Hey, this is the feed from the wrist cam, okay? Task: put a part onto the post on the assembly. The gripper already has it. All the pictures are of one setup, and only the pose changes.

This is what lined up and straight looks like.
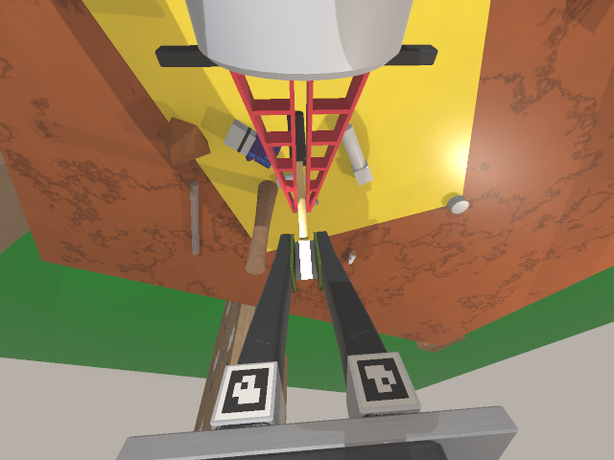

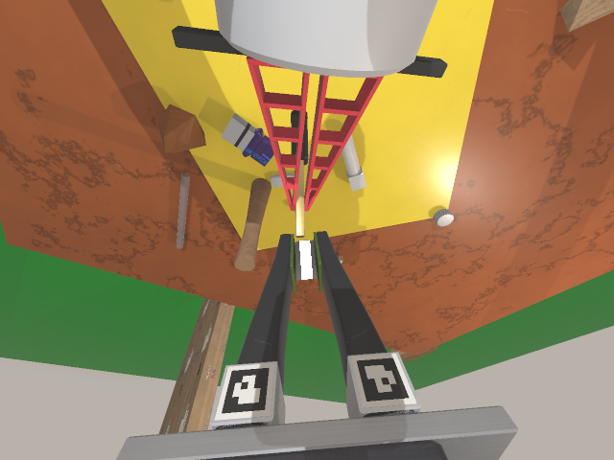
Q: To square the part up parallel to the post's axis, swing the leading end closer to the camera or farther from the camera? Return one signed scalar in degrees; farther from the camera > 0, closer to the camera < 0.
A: 1
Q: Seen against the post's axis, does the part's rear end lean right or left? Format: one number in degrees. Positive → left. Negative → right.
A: -3
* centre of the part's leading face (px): (304, 241)
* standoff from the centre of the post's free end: 3.7 mm

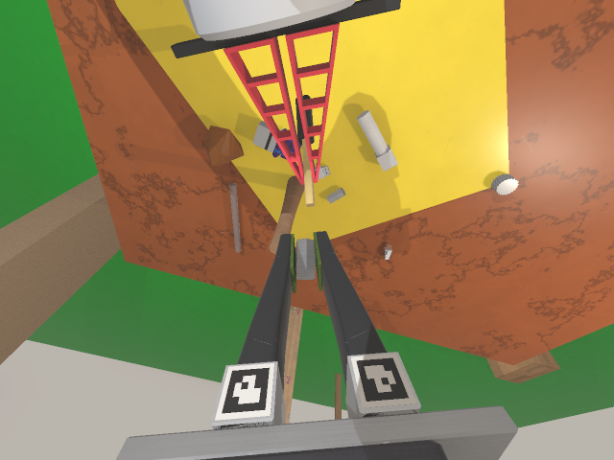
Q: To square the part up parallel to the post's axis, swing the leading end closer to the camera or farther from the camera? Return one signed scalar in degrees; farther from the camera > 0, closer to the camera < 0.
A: -3
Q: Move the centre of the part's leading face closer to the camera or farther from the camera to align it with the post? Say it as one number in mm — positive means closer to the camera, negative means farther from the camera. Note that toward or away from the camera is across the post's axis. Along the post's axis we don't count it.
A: -2.8
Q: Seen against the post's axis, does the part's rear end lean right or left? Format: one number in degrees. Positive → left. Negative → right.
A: 3
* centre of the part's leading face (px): (305, 241)
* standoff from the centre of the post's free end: 29.3 mm

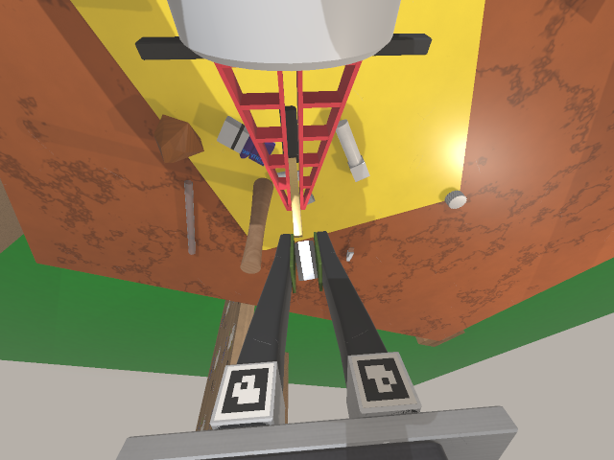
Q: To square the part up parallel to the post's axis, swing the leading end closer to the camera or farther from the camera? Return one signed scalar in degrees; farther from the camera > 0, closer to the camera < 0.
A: 3
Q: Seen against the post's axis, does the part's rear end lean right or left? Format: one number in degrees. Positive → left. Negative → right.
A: -4
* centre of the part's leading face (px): (303, 242)
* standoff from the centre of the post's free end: 3.5 mm
